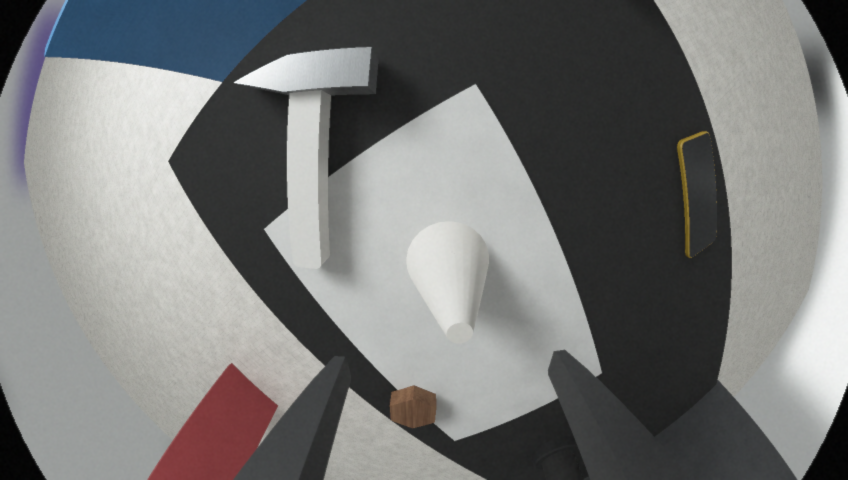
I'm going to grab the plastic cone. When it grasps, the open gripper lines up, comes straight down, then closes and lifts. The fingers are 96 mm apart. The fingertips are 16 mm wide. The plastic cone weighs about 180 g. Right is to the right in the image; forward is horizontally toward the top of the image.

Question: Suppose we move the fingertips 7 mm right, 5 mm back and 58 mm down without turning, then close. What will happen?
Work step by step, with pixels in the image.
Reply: Open fingertips: [381, 311] and [528, 307]
Their height above the table: 82 mm
Way in: clear.
The fingers overlap it by 24 mm from their tips.
Width at the pads: 28 mm
Once gripped, the pads press on it about 15° from head-on.
Weight: about 180 g
Center of mass: [450, 277], 0 mm horizontally from the middle of where it's gripped
The pads can hold that.
Answer: It's held firmly, and lifts cleanly.

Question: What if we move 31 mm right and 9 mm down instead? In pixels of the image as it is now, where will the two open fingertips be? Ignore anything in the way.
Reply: [415, 357] and [593, 342]

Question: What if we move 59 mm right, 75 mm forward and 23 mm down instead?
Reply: [480, 196] and [648, 203]
